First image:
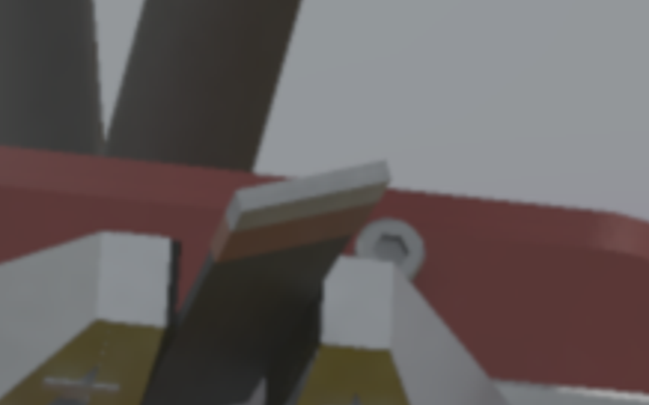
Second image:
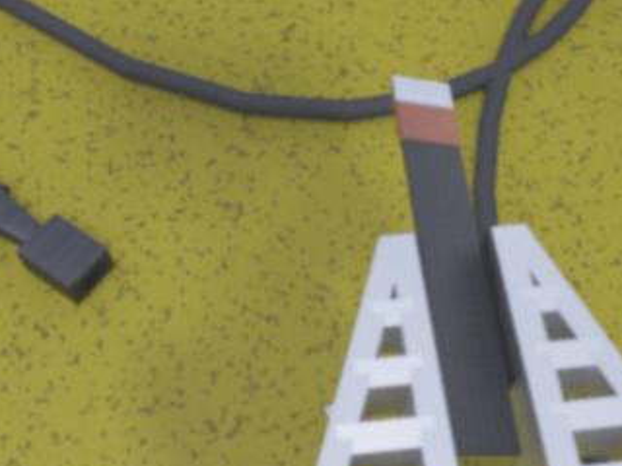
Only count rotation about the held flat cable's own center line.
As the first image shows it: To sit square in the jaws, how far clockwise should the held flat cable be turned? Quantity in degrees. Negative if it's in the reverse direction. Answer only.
18
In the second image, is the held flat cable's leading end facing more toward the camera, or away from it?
Away
